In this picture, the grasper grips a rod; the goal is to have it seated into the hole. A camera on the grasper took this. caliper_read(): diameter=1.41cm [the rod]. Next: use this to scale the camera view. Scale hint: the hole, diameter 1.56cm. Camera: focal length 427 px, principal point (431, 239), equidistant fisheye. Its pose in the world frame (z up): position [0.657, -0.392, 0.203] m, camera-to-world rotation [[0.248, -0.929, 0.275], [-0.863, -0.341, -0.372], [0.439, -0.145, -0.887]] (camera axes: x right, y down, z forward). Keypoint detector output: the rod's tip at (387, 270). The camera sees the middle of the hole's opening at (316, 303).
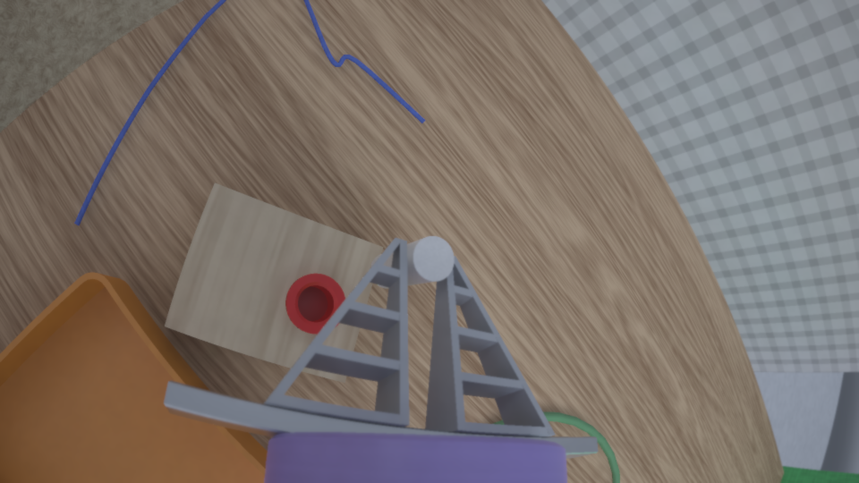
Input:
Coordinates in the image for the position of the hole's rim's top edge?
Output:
(317, 285)

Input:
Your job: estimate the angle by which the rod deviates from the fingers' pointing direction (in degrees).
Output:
69°

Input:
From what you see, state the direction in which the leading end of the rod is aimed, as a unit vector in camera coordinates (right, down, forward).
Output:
[-0.44, 0.16, 0.89]

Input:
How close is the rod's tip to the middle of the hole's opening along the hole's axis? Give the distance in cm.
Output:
Hard to tell when looking along the axis: about 0.90 to 2.80 cm. A look from the side would settle it.

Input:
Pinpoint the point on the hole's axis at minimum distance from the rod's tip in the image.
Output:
(325, 303)

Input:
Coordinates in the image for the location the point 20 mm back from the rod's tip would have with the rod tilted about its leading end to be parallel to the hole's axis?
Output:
(406, 266)

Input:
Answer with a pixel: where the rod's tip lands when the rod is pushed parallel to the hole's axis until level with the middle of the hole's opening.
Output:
(372, 274)

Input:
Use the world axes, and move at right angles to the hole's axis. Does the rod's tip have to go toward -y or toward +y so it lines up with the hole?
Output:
+y

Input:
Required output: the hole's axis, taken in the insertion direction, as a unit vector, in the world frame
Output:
[0.00, 0.00, -1.00]

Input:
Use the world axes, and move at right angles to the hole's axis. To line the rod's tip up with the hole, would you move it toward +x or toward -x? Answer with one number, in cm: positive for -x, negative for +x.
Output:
+1.97

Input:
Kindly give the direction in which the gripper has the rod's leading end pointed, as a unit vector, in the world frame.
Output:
[-0.01, -0.01, -1.00]

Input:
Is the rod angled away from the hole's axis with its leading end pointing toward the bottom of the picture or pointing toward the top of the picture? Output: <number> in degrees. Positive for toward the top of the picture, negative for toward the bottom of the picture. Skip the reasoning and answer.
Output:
-1

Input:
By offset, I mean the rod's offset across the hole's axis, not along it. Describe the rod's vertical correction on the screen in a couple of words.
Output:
Move it down

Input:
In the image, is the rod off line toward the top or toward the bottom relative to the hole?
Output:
Toward the top
